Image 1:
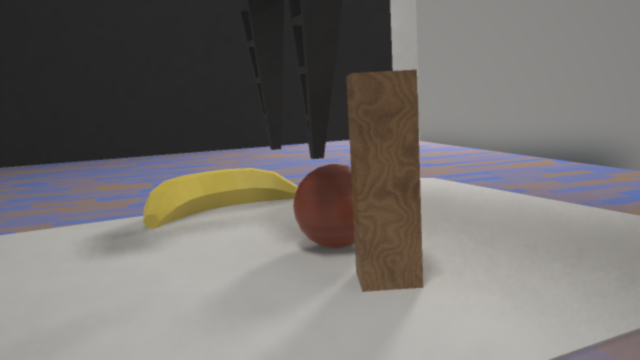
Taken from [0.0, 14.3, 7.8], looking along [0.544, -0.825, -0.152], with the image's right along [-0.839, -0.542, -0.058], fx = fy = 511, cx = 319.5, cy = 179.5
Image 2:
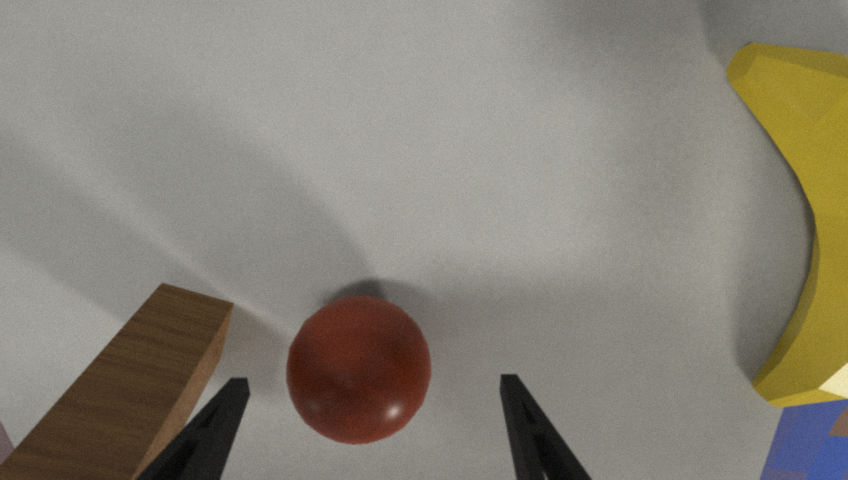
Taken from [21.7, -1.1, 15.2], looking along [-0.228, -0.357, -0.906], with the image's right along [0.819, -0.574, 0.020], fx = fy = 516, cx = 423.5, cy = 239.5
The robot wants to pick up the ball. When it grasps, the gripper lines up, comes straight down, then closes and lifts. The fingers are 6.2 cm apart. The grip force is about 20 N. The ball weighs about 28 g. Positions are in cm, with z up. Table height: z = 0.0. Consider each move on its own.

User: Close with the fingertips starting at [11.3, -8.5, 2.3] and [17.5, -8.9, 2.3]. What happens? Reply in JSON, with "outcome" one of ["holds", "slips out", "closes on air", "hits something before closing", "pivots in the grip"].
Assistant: {"outcome": "holds"}

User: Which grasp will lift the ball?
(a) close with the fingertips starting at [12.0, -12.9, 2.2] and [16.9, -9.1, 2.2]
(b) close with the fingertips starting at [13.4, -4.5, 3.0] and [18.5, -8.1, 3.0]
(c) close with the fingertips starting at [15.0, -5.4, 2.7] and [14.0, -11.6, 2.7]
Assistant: (c)

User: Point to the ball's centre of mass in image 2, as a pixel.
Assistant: [359, 367]

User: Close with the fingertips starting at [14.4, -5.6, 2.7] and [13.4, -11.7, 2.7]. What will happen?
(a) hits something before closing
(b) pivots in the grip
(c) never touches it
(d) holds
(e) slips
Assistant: d

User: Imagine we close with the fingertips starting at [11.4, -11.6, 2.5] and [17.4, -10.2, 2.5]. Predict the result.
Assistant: A finger catches its edge, and pushes it aside.

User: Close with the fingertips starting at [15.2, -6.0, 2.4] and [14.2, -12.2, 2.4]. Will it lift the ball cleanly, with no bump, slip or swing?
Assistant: Yes.

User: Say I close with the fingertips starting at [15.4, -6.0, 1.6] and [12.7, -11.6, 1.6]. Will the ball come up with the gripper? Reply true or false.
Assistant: true

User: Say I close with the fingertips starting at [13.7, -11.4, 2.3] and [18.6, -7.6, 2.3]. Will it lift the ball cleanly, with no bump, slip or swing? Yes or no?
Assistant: No

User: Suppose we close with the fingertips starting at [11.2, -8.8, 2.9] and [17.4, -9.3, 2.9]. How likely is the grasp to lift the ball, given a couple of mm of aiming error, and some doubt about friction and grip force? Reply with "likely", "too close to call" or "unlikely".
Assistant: too close to call

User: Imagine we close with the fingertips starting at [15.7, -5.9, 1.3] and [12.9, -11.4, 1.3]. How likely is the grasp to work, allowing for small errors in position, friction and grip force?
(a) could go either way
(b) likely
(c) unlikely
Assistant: b
